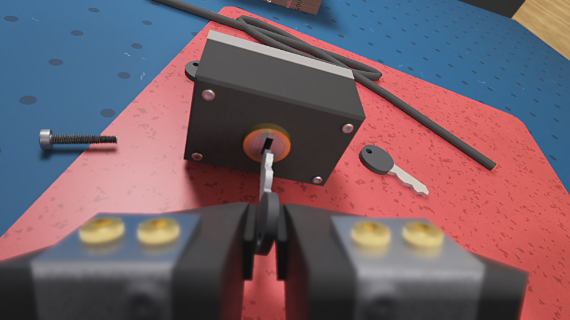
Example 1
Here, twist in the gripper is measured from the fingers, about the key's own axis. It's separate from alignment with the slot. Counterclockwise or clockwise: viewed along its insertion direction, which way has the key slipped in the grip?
It has slipped clockwise in the grip.
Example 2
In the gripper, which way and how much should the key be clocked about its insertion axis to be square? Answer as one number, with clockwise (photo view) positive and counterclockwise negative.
-14°
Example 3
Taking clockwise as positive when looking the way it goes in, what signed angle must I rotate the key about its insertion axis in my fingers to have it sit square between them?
-14°
